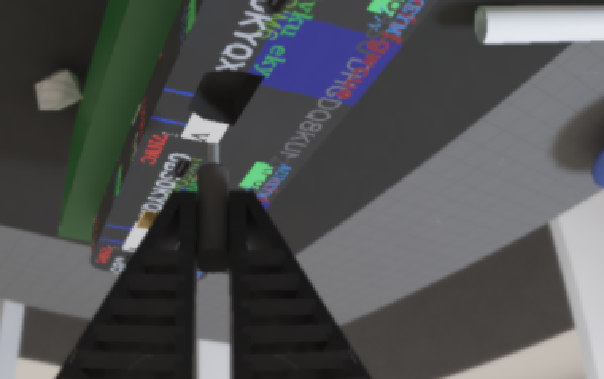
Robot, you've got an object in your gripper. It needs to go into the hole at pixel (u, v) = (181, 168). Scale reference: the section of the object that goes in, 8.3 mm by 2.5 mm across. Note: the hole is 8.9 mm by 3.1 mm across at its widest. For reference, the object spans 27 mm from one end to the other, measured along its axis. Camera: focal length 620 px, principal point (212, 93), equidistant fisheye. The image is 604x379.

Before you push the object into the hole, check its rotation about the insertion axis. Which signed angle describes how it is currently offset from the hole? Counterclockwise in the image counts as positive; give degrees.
+19°

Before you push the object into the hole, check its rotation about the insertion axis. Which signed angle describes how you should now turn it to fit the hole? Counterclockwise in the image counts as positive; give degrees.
-19°

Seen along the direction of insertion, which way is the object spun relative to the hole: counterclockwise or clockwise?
It's spun counterclockwise.

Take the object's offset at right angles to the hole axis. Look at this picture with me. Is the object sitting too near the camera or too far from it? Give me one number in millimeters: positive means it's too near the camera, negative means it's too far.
+24.4 mm

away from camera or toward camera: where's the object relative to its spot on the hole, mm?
toward camera, 24.4 mm

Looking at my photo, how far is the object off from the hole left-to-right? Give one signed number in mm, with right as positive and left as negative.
+7.7 mm

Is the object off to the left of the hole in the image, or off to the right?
It's off to the right.
